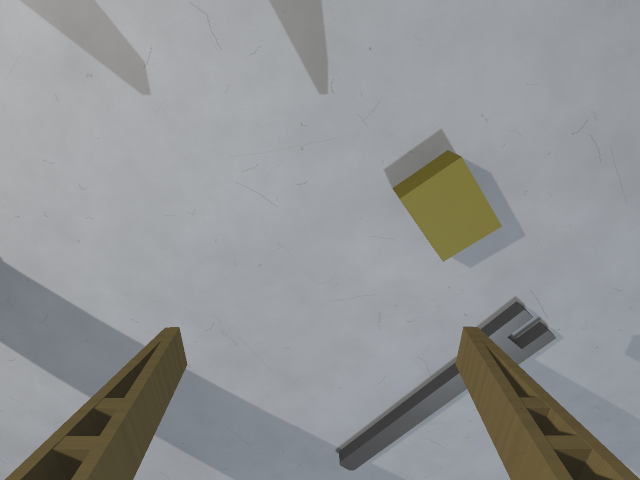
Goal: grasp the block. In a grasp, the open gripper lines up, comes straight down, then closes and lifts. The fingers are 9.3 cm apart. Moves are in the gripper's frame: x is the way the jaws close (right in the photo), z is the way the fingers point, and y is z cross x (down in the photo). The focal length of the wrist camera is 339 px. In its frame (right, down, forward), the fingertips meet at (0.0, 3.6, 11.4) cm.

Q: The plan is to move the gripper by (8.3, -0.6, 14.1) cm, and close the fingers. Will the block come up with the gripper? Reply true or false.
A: true
